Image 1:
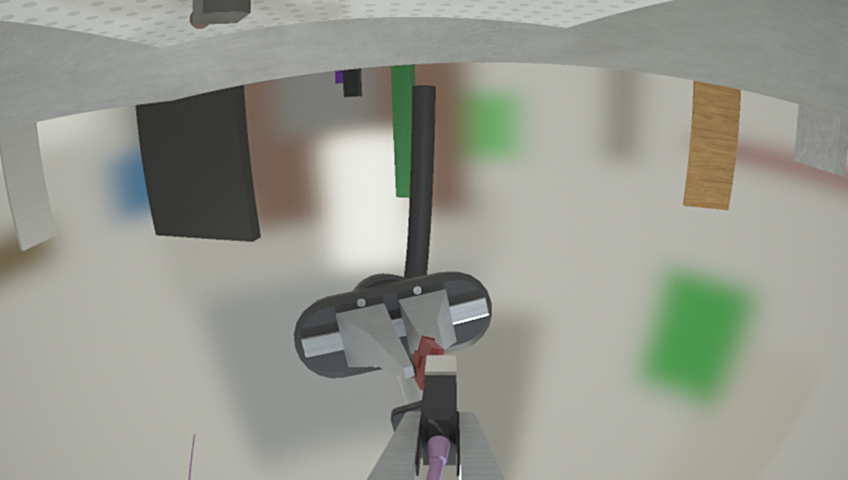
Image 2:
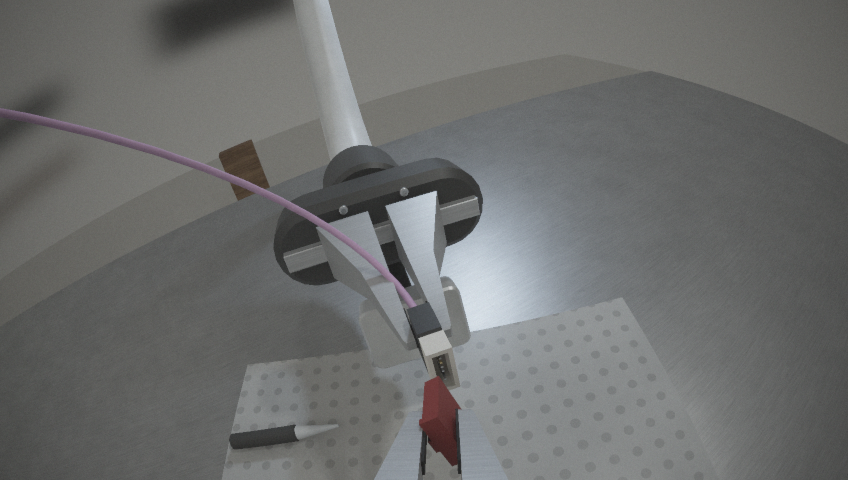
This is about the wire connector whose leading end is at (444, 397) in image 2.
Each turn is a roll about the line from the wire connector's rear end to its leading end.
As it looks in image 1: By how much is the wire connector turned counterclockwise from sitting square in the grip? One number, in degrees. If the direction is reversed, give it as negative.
-27
